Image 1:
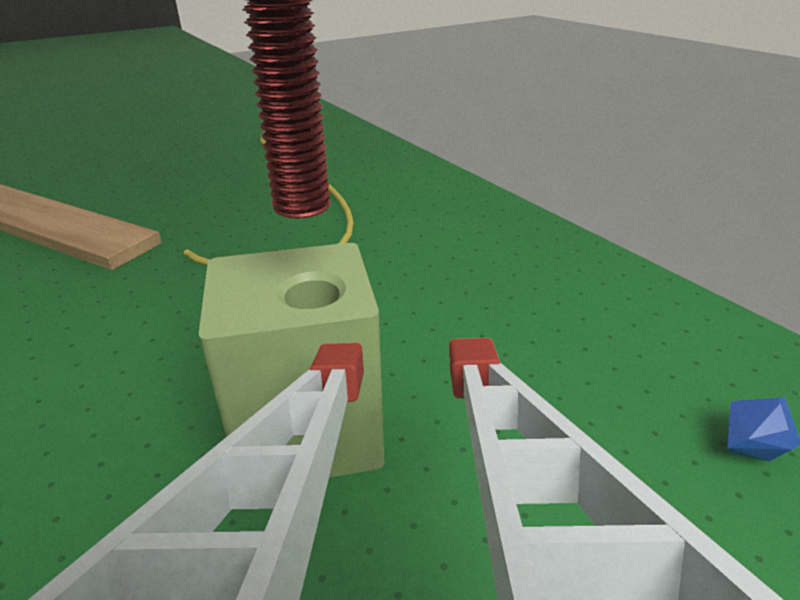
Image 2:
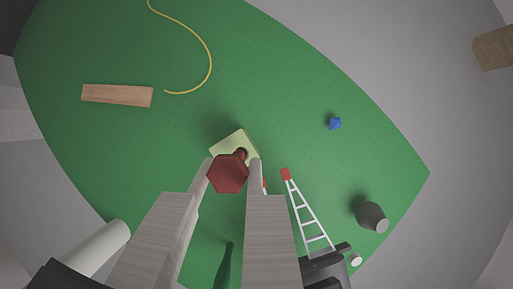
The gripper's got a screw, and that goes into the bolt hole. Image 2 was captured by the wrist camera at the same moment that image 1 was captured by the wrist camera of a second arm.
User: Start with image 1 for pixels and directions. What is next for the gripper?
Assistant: It's lined up and straight, so guide it straight in.
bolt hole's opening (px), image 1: (311, 289)
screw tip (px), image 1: (302, 206)
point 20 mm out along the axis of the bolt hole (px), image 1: (304, 229)
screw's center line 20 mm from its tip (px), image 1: (293, 133)
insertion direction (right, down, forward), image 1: [0.02, 0.82, 0.57]
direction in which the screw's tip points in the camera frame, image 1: [0.02, 0.82, 0.57]
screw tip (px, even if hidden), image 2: (238, 157)
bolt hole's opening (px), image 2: (240, 153)
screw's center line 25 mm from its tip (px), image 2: (236, 160)
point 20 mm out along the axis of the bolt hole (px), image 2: (239, 156)
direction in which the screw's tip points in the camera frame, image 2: [0.00, -0.07, 1.00]
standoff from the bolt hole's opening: 26.8 mm
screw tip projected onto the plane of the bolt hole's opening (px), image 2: (240, 154)
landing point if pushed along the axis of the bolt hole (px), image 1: (311, 289)
